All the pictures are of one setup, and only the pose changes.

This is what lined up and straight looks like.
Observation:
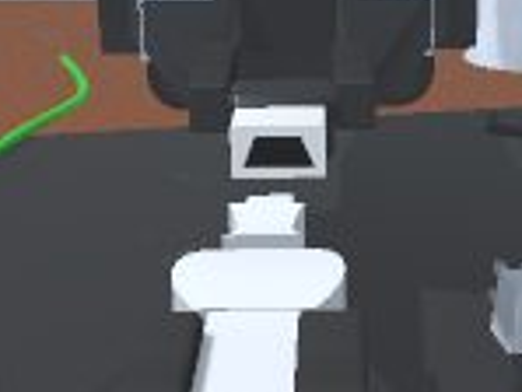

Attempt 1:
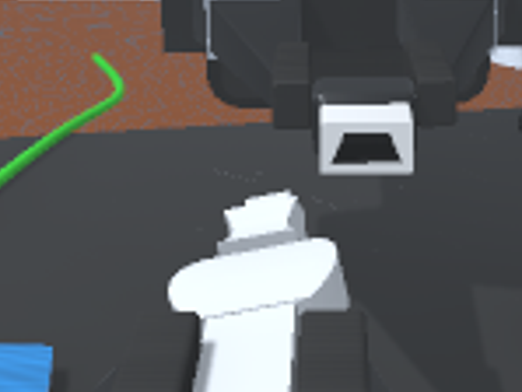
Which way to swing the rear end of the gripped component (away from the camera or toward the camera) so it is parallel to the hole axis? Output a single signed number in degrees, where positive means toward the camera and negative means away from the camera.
0
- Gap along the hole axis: 2.65 cm

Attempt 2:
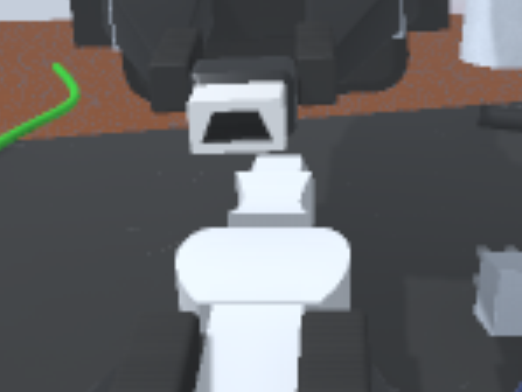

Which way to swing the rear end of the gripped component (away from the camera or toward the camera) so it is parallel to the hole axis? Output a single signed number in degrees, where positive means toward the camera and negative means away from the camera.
10
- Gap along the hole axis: 2.48 cm

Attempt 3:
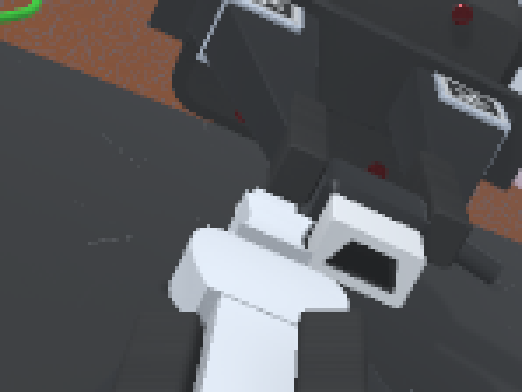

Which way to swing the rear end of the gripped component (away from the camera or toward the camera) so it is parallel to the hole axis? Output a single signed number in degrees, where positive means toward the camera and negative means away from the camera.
0
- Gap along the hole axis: 0.01 cm

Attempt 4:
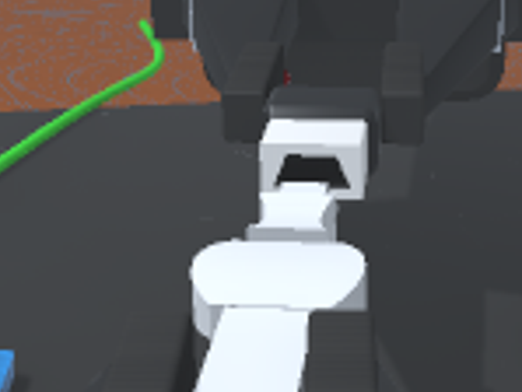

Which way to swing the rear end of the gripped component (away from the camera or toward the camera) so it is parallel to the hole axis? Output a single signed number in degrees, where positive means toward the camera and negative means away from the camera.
0
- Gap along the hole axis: 0.81 cm

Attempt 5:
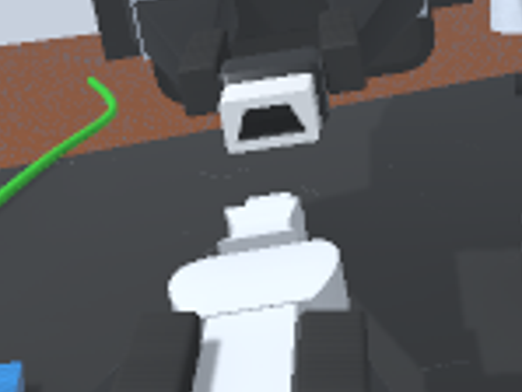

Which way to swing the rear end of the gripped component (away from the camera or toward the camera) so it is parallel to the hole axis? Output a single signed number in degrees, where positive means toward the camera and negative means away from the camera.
0
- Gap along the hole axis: 2.73 cm

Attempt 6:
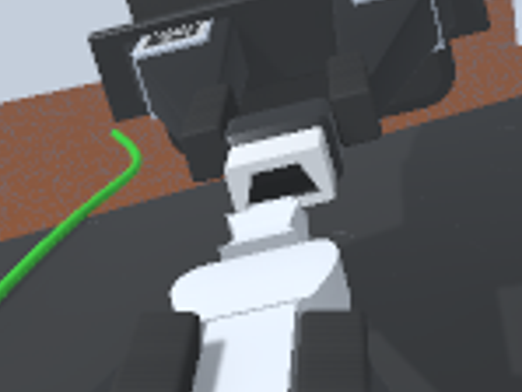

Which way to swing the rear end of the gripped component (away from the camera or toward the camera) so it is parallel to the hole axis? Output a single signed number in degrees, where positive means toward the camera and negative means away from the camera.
0
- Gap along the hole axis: 1.17 cm
